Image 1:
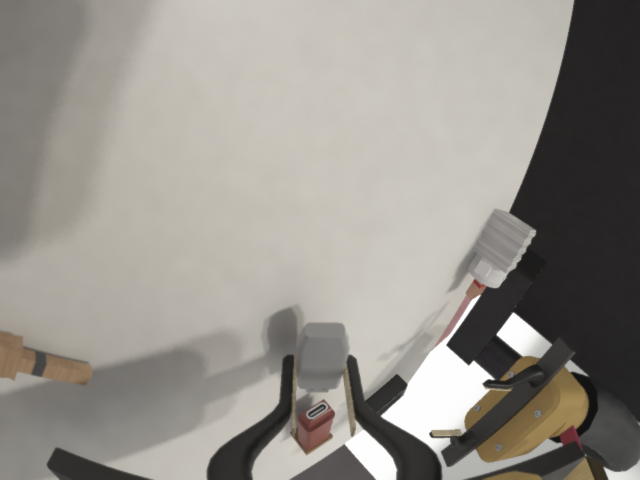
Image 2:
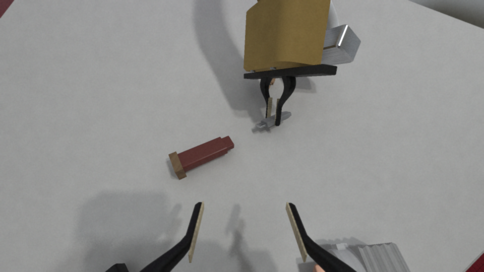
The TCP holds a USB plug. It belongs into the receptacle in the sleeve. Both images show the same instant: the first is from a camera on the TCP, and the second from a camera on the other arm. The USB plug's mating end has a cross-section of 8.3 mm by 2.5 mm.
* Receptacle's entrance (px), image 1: [317, 410]
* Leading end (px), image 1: [317, 389]
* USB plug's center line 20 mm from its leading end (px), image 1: [320, 363]
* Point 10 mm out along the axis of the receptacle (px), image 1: [318, 402]
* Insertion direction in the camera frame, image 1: [-0.03, 0.77, 0.64]
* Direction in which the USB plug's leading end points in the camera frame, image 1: [-0.04, 0.76, 0.65]
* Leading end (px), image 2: [258, 126]
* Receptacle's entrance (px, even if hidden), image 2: [231, 141]
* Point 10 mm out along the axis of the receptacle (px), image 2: [240, 137]
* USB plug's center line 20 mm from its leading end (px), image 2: [274, 119]
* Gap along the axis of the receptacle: 31 mm
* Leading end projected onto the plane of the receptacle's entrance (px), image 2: [230, 138]
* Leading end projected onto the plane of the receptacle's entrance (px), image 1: [314, 417]
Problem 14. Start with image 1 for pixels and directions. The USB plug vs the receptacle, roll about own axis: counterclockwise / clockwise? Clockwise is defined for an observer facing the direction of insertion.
Clockwise
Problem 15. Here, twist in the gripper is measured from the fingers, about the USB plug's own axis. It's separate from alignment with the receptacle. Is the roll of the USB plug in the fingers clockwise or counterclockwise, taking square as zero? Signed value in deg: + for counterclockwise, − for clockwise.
0
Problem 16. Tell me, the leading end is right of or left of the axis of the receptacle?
Left
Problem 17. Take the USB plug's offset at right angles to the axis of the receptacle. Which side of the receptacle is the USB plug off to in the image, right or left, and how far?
Left, 1 mm
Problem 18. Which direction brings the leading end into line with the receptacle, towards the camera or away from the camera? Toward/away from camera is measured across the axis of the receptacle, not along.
Away
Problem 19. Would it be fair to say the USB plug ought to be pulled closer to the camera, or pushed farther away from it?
pushed
